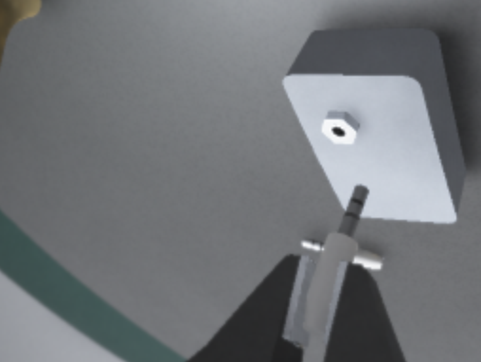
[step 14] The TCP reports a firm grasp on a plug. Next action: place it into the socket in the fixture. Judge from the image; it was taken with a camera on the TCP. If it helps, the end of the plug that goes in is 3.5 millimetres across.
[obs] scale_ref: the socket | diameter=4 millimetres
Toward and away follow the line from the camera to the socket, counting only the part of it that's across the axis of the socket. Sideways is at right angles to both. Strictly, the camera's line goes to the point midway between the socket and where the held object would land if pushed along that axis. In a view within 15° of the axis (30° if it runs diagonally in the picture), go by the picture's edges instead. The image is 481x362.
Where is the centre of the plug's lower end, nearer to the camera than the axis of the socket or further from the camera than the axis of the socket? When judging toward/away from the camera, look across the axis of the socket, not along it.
nearer
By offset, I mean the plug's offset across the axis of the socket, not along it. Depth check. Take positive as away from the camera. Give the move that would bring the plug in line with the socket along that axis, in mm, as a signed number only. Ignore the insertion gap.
+7.2
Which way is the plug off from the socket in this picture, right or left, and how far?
Right, 10.0 mm
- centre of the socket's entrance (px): [338, 131]
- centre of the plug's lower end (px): [362, 187]
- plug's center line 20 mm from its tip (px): [334, 267]
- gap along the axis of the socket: 16.8 mm
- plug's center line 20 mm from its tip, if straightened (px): [337, 267]
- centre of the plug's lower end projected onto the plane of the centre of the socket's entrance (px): [382, 130]
